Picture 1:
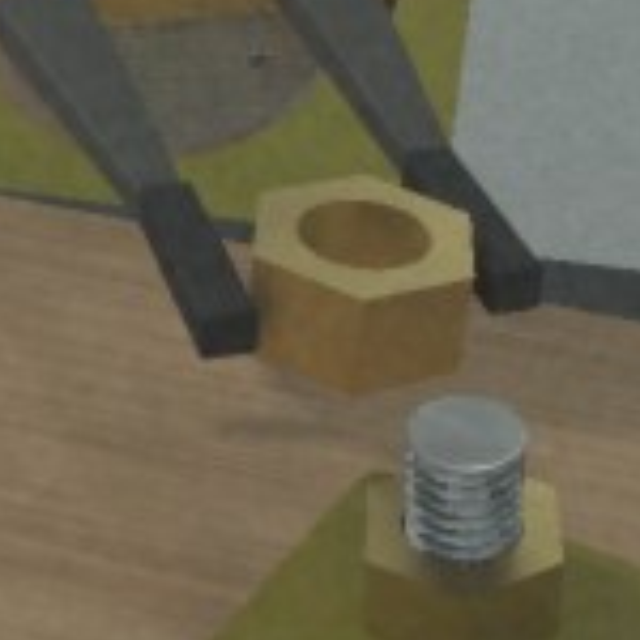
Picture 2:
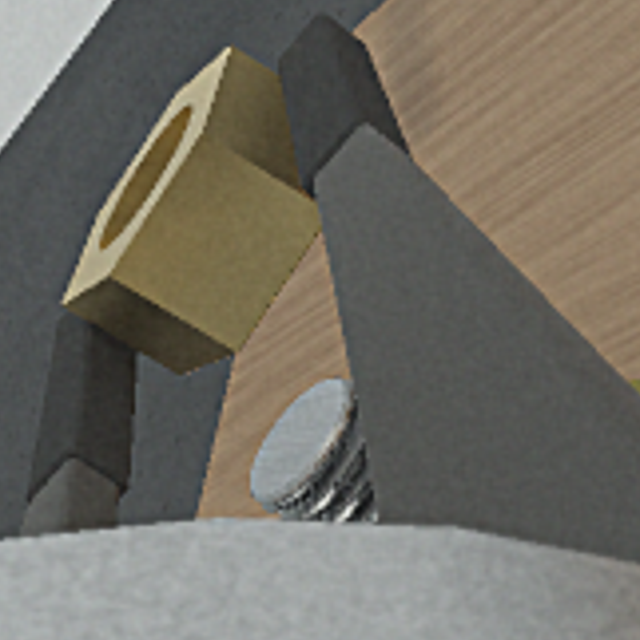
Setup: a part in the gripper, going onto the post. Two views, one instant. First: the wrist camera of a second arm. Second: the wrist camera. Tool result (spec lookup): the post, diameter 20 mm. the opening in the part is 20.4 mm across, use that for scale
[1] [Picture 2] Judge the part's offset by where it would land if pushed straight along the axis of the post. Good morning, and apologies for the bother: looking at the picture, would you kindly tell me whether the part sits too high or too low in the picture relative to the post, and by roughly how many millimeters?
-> Too high, by 15.7 mm
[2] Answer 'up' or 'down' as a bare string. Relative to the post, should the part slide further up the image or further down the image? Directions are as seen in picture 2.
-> down
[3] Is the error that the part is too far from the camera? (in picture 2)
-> No
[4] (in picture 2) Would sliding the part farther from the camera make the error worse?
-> No
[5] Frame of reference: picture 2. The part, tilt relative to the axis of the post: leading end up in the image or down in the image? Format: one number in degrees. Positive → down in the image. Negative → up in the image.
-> -6.8
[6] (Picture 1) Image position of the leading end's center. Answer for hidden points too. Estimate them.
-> [352, 330]
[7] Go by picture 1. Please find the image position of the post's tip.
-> [466, 430]
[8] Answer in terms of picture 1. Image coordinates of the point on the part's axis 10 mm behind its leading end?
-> [359, 274]
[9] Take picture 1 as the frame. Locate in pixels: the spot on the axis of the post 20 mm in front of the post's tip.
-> [470, 328]
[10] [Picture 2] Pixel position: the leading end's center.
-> [265, 250]
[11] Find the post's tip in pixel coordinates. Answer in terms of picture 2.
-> [296, 436]
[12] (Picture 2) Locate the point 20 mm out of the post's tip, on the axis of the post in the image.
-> [176, 343]
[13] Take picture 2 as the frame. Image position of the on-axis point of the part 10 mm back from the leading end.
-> [195, 207]
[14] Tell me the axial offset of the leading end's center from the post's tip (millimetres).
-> 21.1
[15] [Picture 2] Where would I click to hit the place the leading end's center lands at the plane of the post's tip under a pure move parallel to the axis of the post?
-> [395, 355]
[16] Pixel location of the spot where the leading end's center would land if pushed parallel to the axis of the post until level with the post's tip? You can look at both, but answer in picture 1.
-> [352, 438]
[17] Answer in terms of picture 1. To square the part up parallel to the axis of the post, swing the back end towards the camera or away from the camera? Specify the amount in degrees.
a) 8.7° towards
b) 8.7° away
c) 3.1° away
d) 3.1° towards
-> d
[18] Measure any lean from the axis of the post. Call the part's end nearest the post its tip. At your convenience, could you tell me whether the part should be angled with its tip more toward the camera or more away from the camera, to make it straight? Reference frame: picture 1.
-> Away
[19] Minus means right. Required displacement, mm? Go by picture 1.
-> -18.1 mm
